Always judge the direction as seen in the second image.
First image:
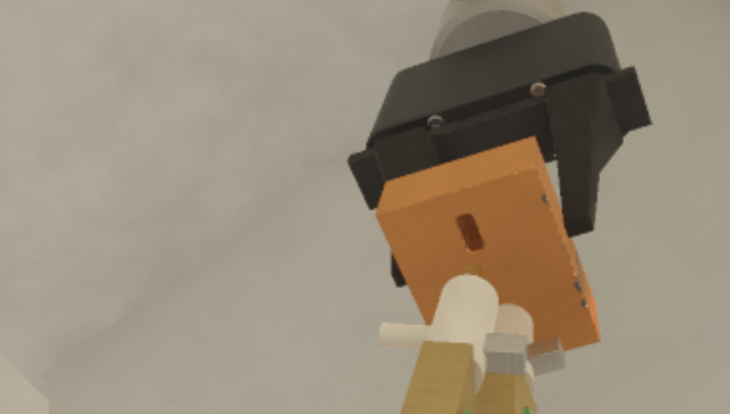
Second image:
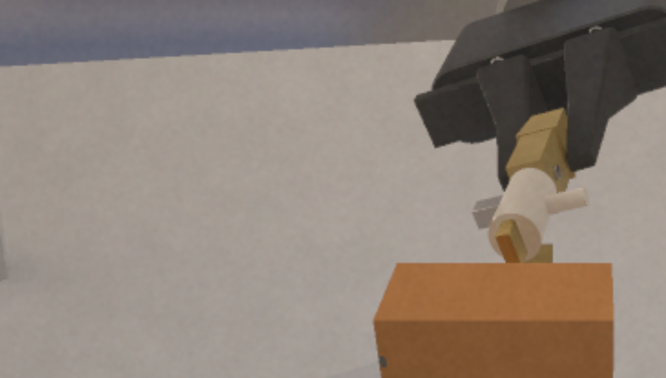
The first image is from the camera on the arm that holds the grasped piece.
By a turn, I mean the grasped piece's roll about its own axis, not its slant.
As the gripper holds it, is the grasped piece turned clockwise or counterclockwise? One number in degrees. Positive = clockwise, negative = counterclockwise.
0.3
